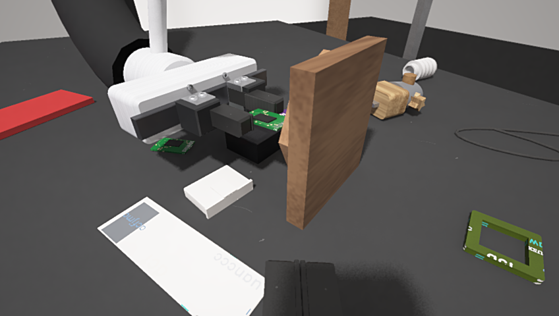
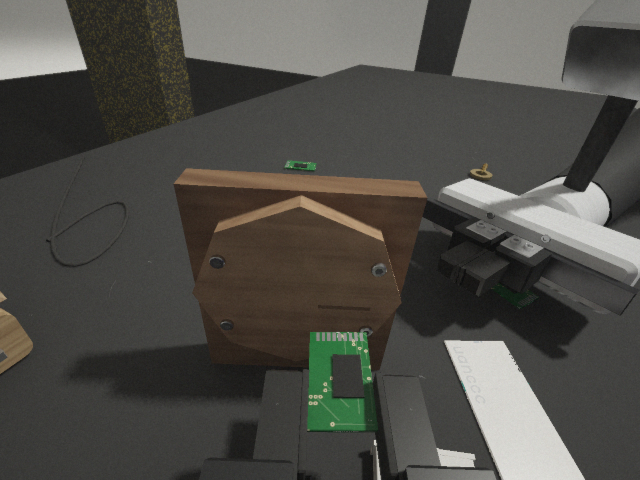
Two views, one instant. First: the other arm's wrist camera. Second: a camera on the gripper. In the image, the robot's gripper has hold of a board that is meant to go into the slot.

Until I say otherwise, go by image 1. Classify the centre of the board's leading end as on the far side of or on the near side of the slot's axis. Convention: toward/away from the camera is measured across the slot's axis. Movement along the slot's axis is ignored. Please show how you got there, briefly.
Image 1: leading end at (286, 124), slot at (300, 133)
Image 2: leading end at (338, 333), slot at (344, 308)
Let g be the gap along the axis, d the offset away from image 1's camera, and s the offset downward in image 1
s ≈ -2.0 mm
In image 1 it looks 10.6 mm out along the axis: 0.89 g - 0.46 d = 10.6
In image 2 it looks -3.0 mm across the axis (right is positive): -0.9 d + 0.43 s = -3.0
Solving: g = 13.1 mm, d = 2.4 mm
Answer: far side
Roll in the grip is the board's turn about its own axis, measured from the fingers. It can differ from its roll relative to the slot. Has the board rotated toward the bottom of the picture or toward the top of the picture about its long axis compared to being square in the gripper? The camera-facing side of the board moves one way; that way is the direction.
up
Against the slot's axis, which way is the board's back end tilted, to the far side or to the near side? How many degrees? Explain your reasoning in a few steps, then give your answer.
Leading end at (286, 124)
20 mm back along its center line: (263, 118)
If it were straight, that would be at (263, 116)
The difference has a component of 0.6 px to the far side
At about 0.85 px/mm, that's 0.6 / 0.85 = 0.7 mm
Its back end leans asin(0.7 / 20) = 2° that way, so its leading end points to the near side
Answer: 2° to the far side
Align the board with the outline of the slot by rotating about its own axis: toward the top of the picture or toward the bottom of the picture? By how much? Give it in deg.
4° down
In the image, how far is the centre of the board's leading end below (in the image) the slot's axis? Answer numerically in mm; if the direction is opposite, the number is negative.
-2.0
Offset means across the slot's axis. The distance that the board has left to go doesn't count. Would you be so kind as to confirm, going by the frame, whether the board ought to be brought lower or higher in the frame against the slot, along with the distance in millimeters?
Lower, 2.0 mm
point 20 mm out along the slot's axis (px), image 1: (275, 124)
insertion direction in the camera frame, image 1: [0.79, 0.36, -0.49]
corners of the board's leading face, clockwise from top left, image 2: (310, 331), (366, 331), (365, 334), (310, 334)
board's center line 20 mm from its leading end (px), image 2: (340, 384)
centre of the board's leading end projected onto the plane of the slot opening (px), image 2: (336, 307)
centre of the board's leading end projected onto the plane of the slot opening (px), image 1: (303, 130)
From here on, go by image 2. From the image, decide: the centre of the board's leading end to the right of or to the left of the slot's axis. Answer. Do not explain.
left
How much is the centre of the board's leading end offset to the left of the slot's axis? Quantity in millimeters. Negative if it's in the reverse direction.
+3.0
